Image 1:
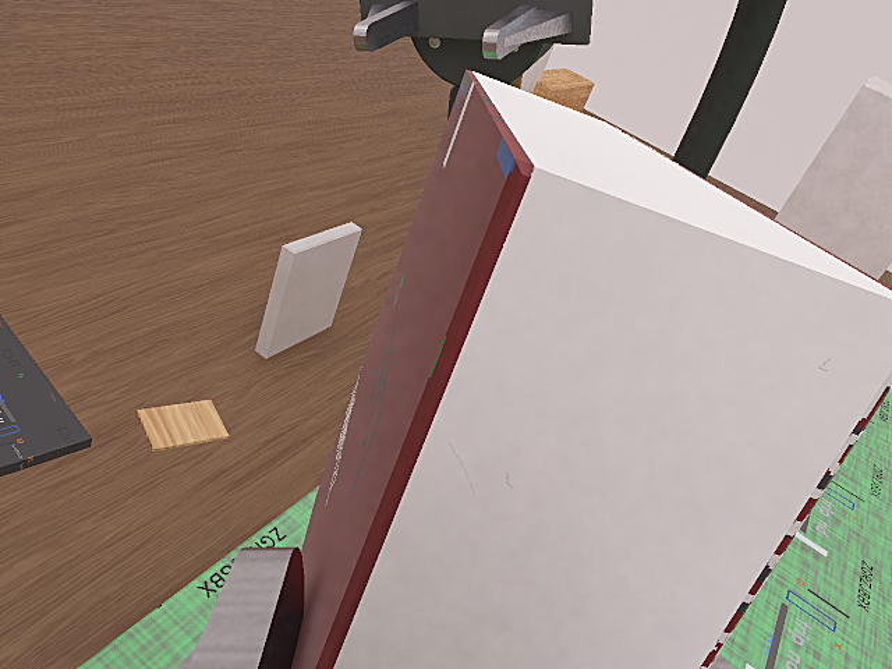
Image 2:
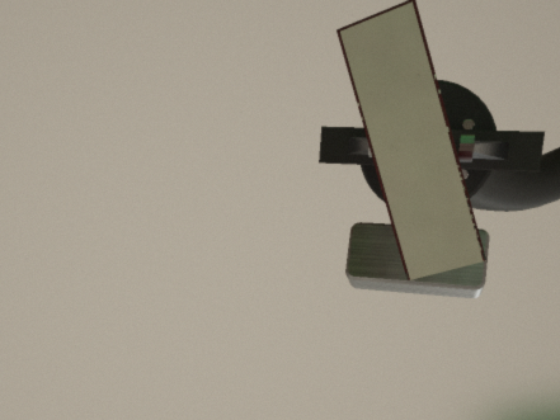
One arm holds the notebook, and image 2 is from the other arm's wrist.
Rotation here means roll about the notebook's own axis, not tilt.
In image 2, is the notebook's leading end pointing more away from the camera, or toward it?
toward
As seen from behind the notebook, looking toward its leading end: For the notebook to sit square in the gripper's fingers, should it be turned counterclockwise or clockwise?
counterclockwise
